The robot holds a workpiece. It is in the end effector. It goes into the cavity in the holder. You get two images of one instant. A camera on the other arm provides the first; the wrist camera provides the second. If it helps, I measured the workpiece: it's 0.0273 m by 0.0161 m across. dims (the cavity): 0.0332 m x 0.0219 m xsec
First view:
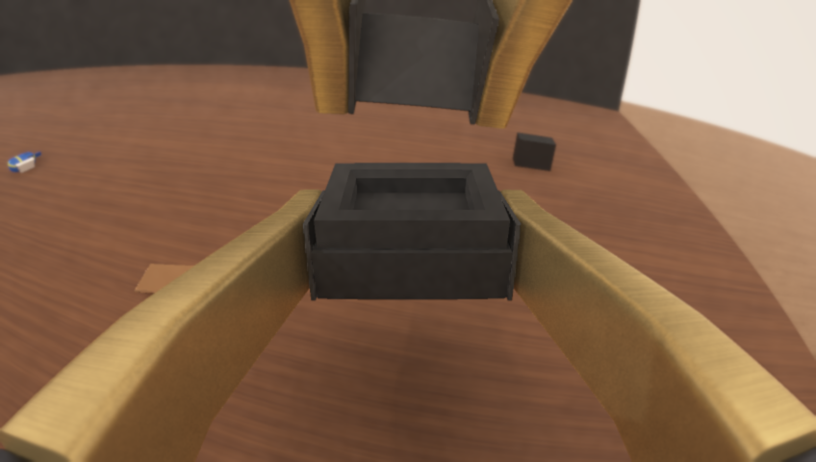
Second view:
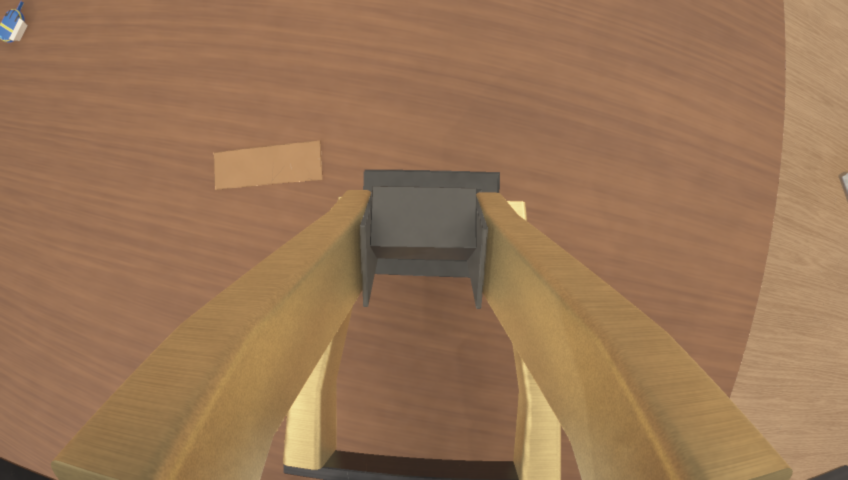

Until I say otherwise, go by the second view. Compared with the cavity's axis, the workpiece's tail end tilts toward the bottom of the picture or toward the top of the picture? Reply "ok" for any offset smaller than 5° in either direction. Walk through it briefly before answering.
Leading end at x=422, y=233
20 mm back along its center line: x=423, y=217
If it were straight, that would be at x=416, y=236
The difference has a component of 18.8 px toward the top of the picture
At about 3.84 px/mm, that's 18.8 / 3.84 = 4.9 mm
Its tail end leans asin(4.9 / 20) = 14° that way, so its leading end points toward the bottom of the picture
Answer: Up

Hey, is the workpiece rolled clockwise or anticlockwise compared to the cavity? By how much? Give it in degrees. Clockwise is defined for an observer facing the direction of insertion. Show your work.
Across its leading end, its midline runs from x=377, y=232 to x=467, y=233
Matched to the cavity, that would run from x=377, y=231 to x=467, y=234
So it's rolled about 1° anticlockwise
Answer: 1° anticlockwise

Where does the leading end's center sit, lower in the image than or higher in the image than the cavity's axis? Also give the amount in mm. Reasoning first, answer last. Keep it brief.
Leading end at x=422, y=233, cavity at x=428, y=223
Gap along the axis ≈ 24.1 mm
Pushed straight in, it lands at x=428, y=230
Its miss has a component of 6.4 px toward the bottom of the picture
Scale that way ≈ 2.81 px/mm
Offset = 6.4 / 2.81 = 2.3 mm
Answer: 2.3 mm lower
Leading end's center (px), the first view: x=411, y=105
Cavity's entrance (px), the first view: x=411, y=187
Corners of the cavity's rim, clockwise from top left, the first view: x=356, y=172, x=466, y=172, x=476, y=206, x=347, y=206
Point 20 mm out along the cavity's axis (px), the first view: x=411, y=118
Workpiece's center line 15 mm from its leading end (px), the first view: x=417, y=47
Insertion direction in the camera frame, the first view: [0.00, 0.86, 0.51]
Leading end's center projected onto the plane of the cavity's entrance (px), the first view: x=411, y=191
